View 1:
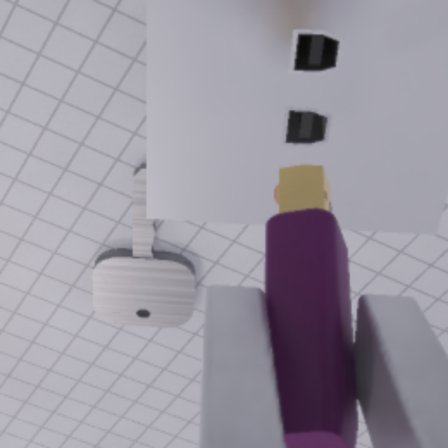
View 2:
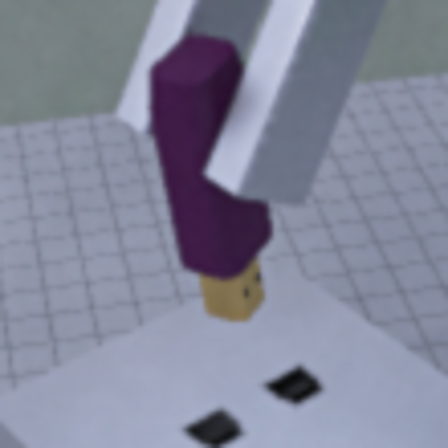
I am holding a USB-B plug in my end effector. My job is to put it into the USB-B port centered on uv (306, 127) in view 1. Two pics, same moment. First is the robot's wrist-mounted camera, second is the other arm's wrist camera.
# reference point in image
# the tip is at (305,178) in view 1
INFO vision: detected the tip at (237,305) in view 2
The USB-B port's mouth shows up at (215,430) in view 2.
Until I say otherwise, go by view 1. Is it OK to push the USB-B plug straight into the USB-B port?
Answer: No. Tilt the USB-B plug's rear end 2 deg to the right and 8 deg nearer to the camera, pivoting on its tip. Twist it 20 deg clockwise, as seen from its rear end. Shift the USB-B plug 0.8 mm to the right and 7.0 mm further from the camera. Then slide it straight in.
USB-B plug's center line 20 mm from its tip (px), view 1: (308,277)
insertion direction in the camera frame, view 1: [0.06, -0.60, 0.80]
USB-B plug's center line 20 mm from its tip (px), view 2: (220,209)
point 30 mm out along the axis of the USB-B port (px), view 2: (210,289)
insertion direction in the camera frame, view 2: [0.03, 0.80, 0.60]
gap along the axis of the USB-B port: 22.2 mm
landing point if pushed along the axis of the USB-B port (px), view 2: (239,407)
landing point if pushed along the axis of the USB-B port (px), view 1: (299,99)

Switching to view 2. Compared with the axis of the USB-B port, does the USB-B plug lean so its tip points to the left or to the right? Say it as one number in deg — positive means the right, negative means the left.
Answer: 7

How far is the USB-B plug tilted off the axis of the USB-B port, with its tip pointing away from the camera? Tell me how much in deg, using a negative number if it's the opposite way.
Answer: 4

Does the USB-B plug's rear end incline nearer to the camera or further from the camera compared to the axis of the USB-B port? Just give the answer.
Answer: nearer
